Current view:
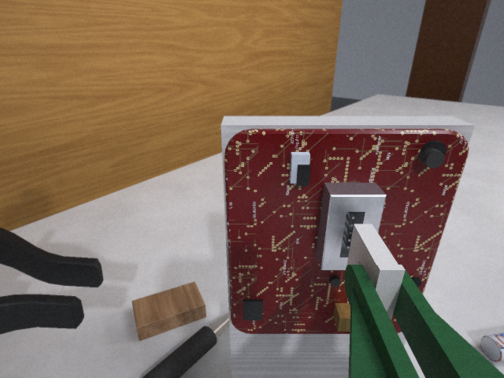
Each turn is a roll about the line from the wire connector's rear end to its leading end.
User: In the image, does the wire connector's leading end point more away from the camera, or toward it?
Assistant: away
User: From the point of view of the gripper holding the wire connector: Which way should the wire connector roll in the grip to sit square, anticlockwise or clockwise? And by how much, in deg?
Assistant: 0.0°
